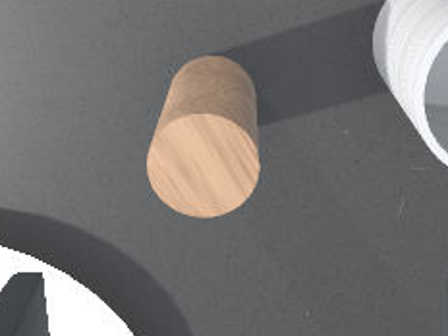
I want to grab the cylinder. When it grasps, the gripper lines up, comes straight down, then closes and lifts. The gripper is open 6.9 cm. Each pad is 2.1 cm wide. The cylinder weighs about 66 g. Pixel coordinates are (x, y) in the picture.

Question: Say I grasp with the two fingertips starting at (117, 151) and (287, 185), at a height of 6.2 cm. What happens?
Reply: It's held firmly, and lifts cleanly.
